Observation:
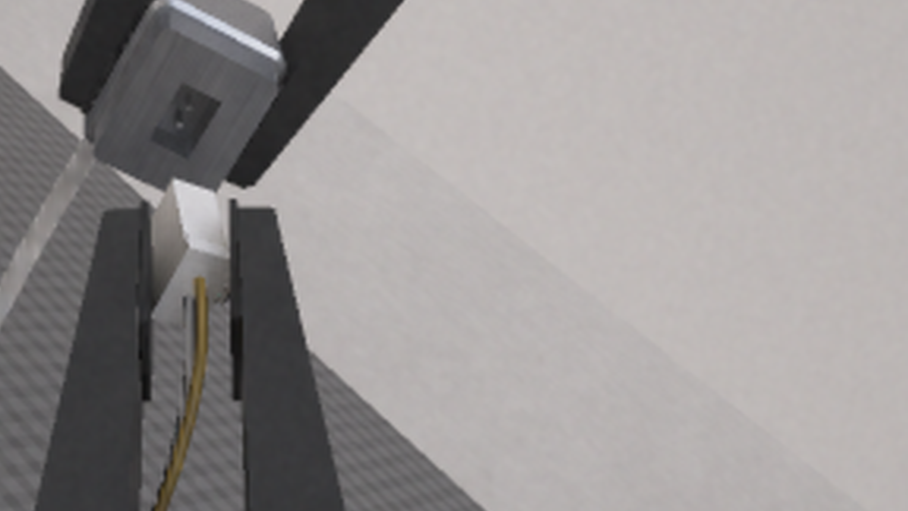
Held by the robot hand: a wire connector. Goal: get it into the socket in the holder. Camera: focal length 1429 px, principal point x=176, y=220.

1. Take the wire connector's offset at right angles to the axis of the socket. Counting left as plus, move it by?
-1.6 mm

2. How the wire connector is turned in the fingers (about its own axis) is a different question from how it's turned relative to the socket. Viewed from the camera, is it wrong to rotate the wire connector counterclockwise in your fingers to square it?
No

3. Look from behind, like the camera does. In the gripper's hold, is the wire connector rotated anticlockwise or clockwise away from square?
It's rotated clockwise by 27 degrees.

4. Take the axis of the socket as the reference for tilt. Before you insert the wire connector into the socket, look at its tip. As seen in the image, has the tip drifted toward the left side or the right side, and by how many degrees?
The left side, 5 degrees

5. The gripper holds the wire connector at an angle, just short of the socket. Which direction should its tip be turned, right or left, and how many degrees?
Right, 5 degrees

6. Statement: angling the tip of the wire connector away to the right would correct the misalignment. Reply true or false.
true

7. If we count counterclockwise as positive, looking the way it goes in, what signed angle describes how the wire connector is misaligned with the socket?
5°

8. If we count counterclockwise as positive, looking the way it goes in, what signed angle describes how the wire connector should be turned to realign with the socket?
-5°

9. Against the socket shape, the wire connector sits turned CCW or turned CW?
CCW

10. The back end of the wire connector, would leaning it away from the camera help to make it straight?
No

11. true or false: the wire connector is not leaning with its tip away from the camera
true

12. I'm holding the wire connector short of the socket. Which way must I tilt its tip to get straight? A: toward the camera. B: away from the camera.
B

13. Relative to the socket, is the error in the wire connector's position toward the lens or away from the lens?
Away from the lens
